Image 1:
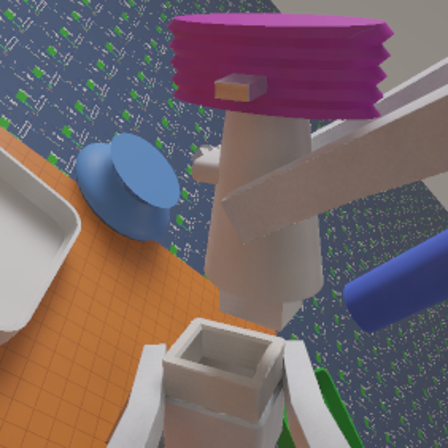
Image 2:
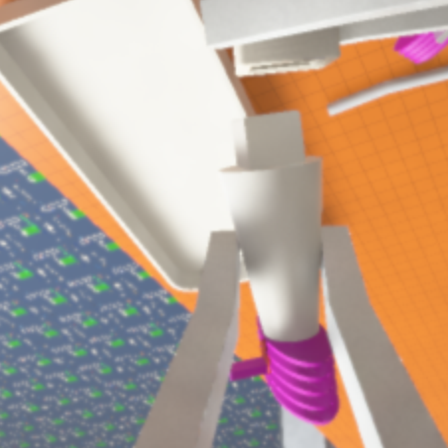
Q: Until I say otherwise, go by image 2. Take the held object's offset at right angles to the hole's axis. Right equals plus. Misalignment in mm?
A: -6.1 mm

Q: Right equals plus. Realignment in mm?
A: 6.1 mm

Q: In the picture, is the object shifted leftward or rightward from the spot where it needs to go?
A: It's shifted leftward.

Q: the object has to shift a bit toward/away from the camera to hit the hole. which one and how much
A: away, 8.5 mm

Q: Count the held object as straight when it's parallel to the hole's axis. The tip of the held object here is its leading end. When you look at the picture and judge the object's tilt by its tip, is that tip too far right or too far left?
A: The tip is too far left.
